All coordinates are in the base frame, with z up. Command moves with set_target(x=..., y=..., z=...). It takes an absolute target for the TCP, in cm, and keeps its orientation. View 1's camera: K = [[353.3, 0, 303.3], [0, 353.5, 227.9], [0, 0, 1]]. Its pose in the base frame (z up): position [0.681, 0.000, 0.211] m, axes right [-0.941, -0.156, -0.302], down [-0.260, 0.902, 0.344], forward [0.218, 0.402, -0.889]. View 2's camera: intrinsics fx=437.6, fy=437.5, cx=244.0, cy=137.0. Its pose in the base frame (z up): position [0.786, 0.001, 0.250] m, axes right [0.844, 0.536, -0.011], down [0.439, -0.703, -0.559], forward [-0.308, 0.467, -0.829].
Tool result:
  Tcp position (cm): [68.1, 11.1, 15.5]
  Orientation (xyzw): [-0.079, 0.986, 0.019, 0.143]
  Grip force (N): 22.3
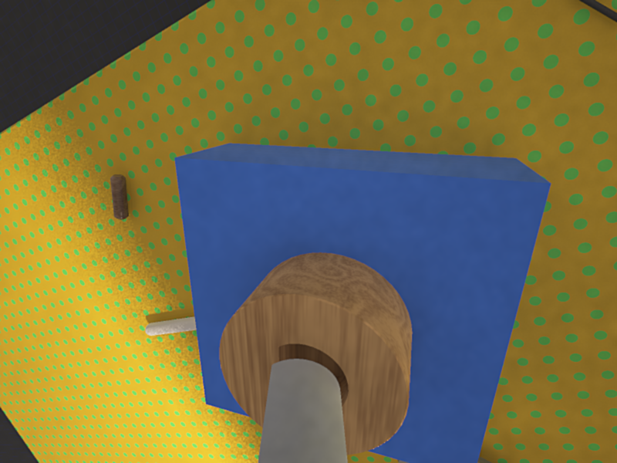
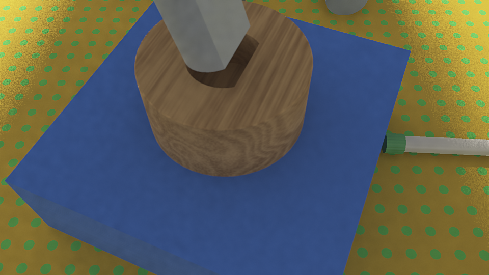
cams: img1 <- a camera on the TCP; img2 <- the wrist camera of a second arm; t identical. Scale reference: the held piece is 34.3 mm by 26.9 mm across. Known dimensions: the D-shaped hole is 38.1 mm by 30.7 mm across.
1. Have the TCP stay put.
set_target(x=68.1, y=11.1, z=15.5)
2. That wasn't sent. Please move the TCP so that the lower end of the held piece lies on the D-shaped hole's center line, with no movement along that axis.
set_target(x=68.1, y=11.5, z=15.5)
